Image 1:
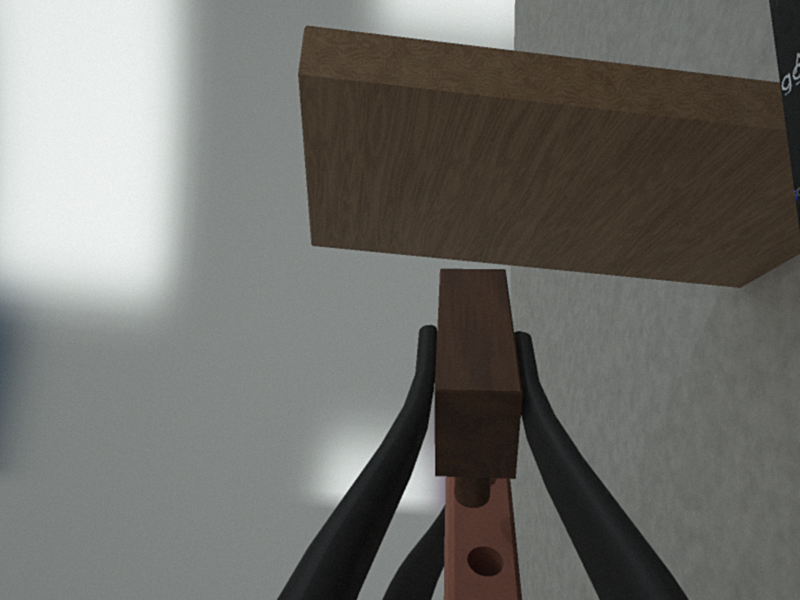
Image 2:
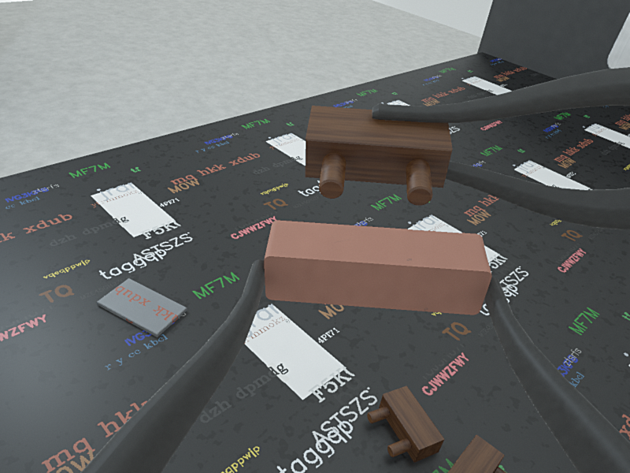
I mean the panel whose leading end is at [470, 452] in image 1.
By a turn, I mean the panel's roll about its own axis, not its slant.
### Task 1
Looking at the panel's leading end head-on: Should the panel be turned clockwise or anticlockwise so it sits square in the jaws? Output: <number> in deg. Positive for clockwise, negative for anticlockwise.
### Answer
0
